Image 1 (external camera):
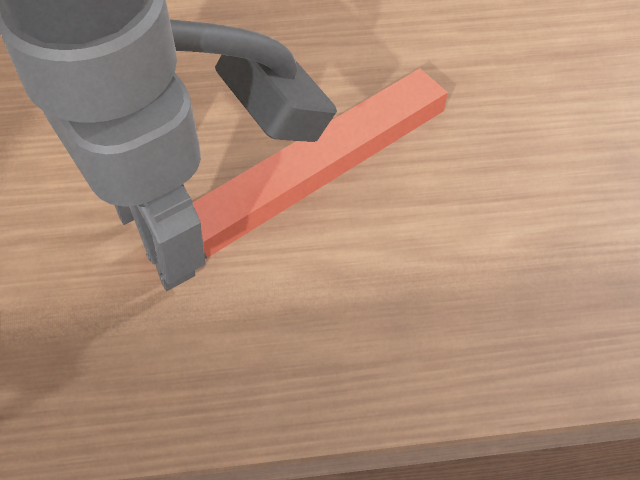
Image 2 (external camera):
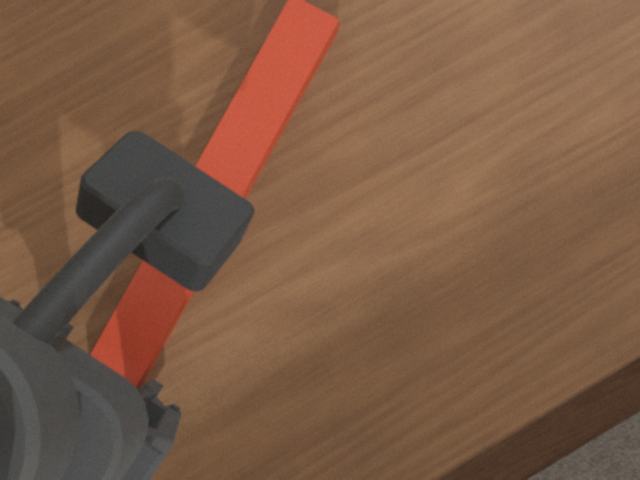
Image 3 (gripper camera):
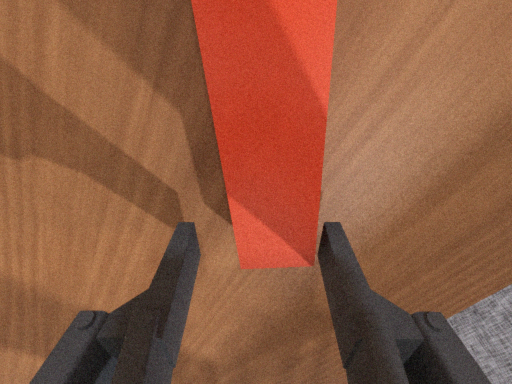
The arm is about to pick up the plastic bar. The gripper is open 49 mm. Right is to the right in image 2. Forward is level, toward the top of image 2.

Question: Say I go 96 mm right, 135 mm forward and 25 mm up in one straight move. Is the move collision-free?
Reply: Yes
